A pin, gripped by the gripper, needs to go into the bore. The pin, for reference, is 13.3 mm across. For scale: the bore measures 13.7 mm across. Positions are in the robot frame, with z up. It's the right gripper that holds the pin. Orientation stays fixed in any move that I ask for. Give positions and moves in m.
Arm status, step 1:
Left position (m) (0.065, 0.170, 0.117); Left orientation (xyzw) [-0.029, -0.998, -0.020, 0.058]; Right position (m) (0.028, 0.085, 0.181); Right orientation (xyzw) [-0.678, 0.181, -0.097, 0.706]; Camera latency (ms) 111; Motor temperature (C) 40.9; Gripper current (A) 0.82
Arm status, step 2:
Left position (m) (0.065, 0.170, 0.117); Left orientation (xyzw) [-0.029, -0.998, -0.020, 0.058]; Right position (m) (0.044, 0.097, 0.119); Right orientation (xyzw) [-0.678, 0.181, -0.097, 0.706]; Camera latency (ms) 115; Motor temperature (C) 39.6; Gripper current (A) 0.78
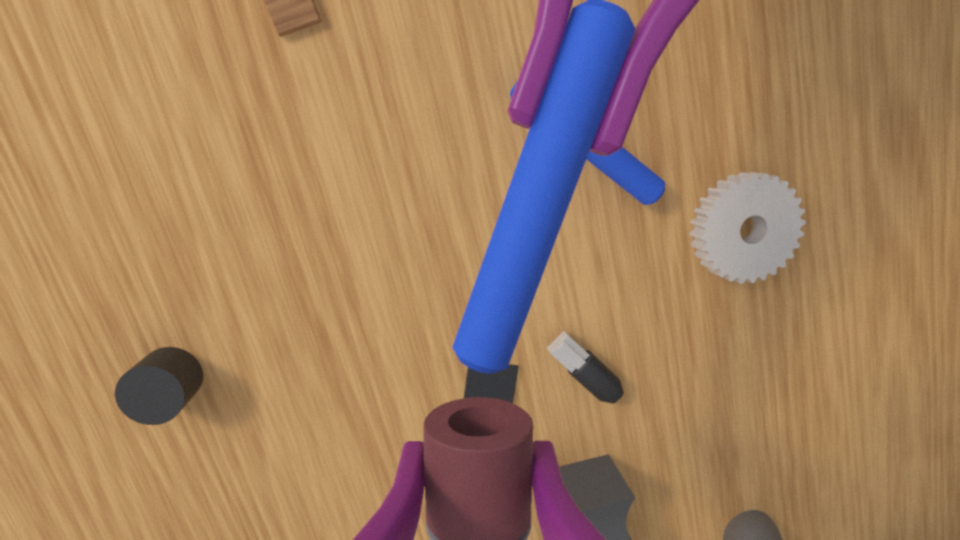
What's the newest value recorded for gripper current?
0.78 A
